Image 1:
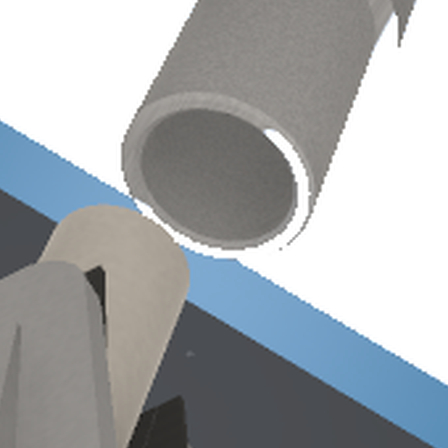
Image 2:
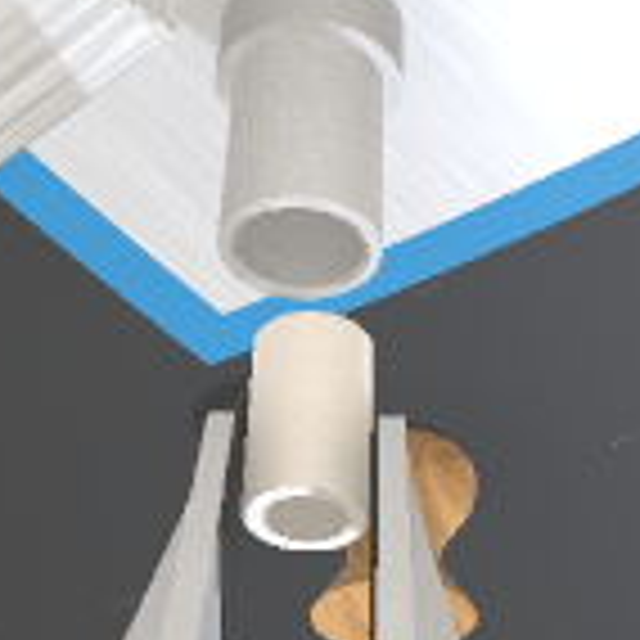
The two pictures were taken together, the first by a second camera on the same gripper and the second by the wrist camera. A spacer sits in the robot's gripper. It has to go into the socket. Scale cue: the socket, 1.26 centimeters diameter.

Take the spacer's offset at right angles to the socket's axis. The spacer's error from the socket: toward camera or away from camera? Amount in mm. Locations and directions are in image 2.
Away from camera, 8 mm.
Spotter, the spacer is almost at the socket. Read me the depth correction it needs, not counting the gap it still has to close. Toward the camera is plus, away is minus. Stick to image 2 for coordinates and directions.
+8 mm
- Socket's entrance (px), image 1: (214, 180)
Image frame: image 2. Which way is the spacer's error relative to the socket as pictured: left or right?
Right
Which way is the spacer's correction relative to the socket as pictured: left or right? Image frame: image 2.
Left
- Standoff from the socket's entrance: 6 mm
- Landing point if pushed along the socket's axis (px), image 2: (315, 299)
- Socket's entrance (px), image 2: (299, 252)
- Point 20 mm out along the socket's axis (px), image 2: (291, 414)
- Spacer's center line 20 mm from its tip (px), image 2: (305, 510)
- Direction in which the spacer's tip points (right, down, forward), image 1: [0.29, -0.41, 0.86]
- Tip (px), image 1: (118, 265)
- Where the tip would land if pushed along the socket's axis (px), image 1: (143, 215)
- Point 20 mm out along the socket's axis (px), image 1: (136, 351)
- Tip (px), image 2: (313, 348)
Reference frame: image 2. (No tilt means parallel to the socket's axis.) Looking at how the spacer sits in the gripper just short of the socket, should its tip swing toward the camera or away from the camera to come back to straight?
Its tip should swing 2° toward the camera.
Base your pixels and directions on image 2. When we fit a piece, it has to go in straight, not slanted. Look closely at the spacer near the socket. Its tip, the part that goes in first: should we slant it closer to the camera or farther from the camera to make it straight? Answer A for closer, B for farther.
A
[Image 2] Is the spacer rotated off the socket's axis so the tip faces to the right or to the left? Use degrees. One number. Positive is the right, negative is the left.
0
